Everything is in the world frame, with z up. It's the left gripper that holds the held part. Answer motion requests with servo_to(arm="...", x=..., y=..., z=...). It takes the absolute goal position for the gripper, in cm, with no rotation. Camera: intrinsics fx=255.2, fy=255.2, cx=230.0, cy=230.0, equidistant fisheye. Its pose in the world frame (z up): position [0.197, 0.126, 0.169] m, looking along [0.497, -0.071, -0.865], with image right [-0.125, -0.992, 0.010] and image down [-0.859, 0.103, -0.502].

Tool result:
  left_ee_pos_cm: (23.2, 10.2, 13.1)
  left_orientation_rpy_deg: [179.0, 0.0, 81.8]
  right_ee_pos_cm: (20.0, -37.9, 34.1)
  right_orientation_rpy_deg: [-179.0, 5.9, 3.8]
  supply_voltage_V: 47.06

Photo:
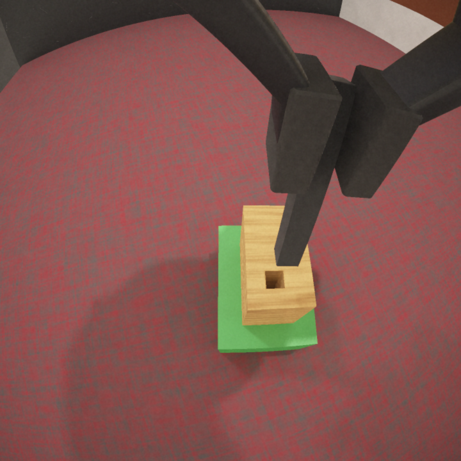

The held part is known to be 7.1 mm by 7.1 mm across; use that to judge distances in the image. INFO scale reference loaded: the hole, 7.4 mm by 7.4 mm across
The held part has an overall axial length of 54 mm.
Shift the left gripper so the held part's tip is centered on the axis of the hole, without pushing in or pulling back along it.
servo_to(arm="left", x=23.2, y=10.2, z=13.1)
